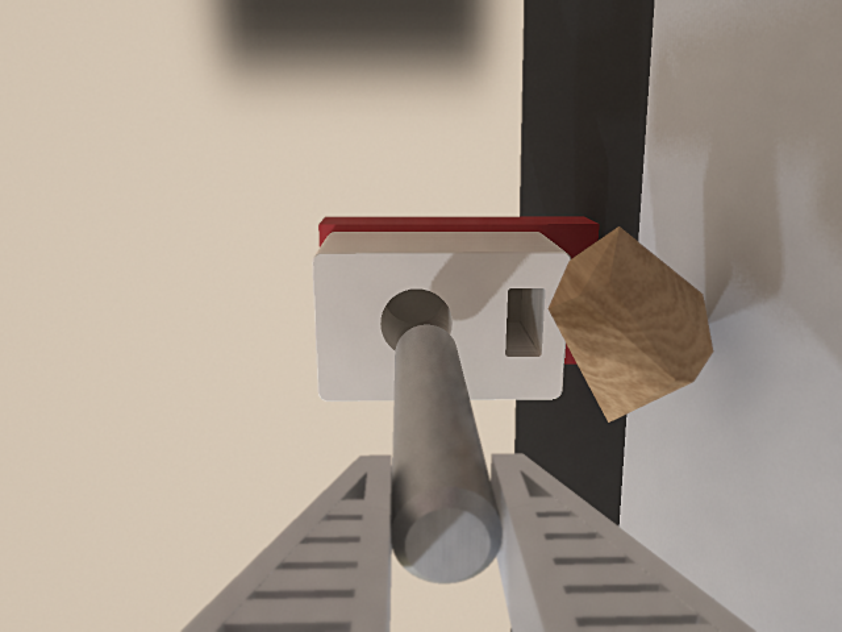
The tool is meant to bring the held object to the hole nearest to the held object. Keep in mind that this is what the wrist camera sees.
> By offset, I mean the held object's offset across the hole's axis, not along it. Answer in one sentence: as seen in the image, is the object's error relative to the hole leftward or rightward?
Its error is rightward.
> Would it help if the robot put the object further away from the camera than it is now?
No
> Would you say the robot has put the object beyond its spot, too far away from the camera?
Yes
